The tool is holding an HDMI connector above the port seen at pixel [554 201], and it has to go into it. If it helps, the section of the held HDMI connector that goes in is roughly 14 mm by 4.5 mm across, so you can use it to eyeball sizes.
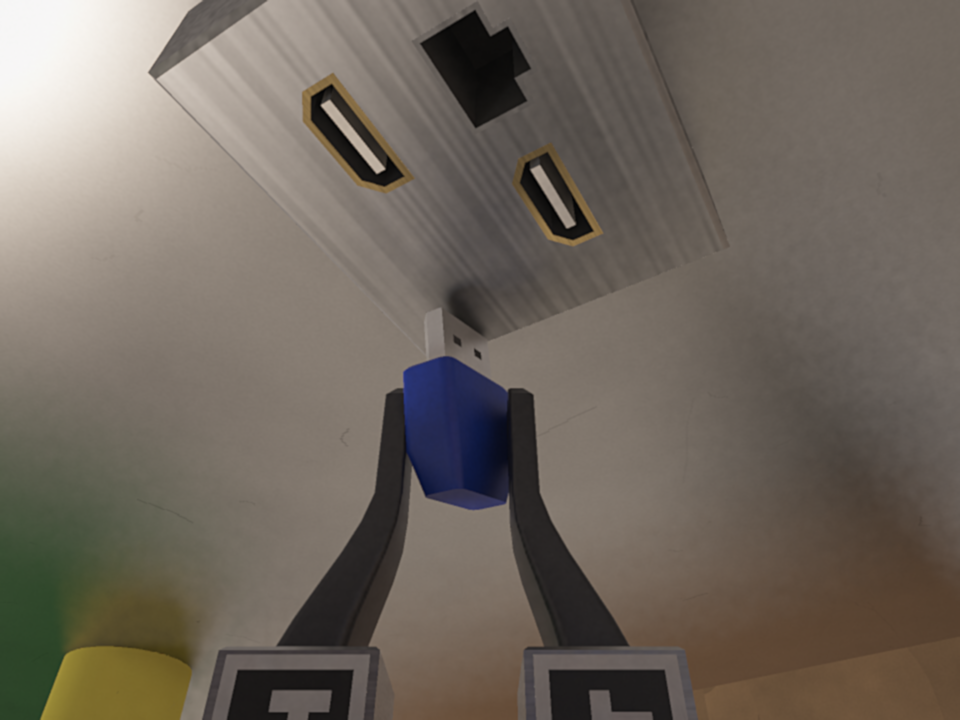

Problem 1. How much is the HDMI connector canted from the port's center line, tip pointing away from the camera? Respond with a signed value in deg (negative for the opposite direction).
-17
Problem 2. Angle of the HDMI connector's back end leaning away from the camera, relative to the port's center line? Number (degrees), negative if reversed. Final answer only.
17
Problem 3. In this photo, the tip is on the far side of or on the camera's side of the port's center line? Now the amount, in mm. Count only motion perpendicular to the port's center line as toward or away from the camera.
Far side, 22 mm
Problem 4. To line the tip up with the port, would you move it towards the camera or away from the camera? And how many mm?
Towards, 22 mm
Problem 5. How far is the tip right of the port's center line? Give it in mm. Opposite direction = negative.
-15
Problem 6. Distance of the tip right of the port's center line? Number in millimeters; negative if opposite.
-15
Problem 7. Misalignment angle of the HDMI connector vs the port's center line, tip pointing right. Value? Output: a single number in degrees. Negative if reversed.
-4
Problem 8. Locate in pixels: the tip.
[453, 327]
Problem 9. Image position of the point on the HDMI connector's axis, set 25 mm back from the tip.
[466, 483]
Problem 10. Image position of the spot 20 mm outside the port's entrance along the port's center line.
[566, 306]
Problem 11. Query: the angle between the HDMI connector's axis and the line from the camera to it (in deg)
63 degrees
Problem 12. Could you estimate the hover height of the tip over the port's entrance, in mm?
2 mm
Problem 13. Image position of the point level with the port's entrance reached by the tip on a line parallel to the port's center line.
[453, 317]
